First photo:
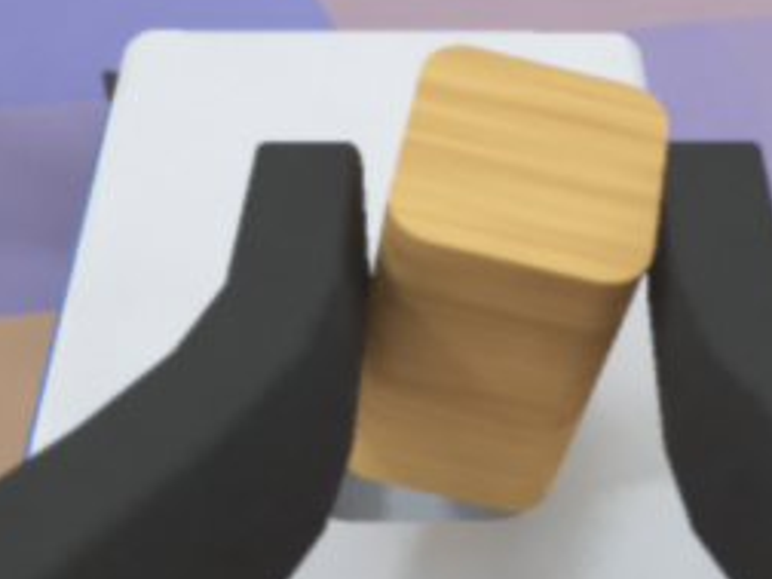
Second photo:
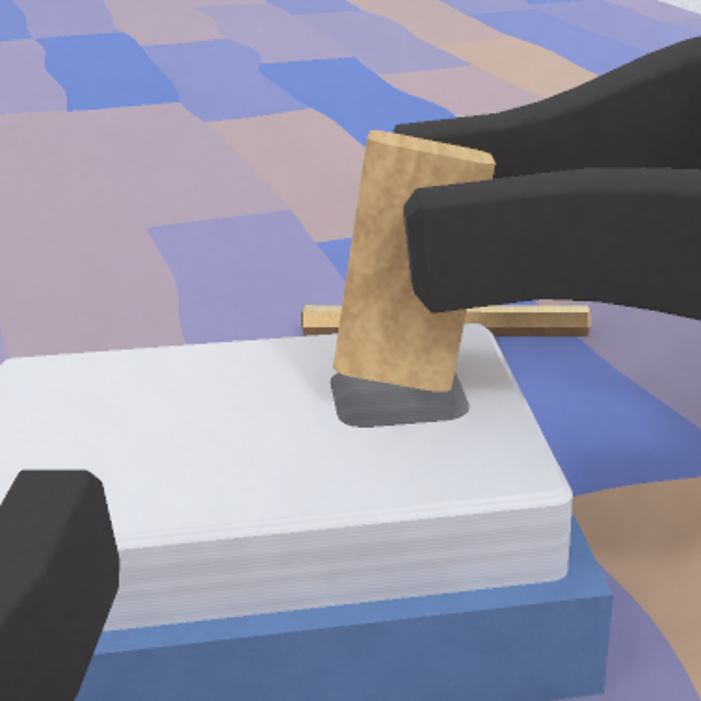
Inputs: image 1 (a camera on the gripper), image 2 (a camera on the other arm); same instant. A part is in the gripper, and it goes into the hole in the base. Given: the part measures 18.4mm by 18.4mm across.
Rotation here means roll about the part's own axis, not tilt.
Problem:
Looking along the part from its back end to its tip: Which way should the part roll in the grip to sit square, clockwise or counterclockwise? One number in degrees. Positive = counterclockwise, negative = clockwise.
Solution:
9
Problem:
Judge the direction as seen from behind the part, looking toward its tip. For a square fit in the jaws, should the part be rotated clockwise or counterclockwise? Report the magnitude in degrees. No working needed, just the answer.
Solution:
9° counterclockwise
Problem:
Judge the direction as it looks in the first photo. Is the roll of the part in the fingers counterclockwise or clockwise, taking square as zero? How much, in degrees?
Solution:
9° clockwise
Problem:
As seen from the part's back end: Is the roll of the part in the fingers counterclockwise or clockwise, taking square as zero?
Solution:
Clockwise
